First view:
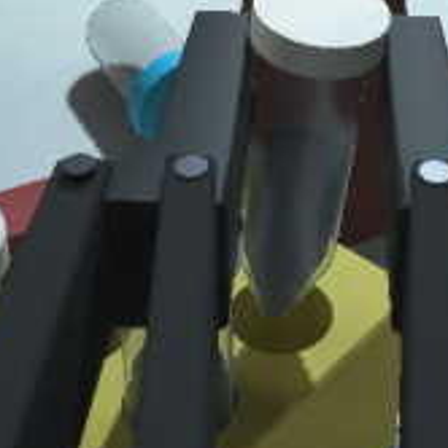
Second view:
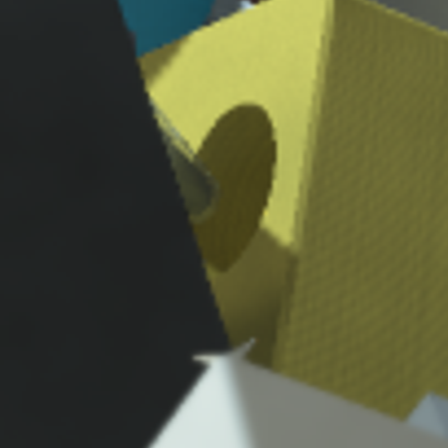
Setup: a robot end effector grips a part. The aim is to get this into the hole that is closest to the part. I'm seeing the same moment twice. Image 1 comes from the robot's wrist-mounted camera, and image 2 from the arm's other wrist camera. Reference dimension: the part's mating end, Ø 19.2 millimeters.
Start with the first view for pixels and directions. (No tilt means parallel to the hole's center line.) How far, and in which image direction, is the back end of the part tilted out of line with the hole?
6° to the right
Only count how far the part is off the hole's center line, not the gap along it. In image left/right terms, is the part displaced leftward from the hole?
Yes
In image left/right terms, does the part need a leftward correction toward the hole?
No
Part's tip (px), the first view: (273, 311)
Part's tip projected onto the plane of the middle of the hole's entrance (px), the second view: (222, 206)
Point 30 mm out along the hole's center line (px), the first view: (281, 189)
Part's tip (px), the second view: (207, 200)
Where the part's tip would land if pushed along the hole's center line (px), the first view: (273, 319)
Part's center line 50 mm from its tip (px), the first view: (306, 104)
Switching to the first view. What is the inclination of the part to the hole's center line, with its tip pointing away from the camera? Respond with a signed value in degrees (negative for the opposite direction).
3
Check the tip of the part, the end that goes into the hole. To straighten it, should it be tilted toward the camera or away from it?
Toward the camera
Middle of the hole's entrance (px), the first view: (280, 313)
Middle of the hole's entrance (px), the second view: (225, 189)
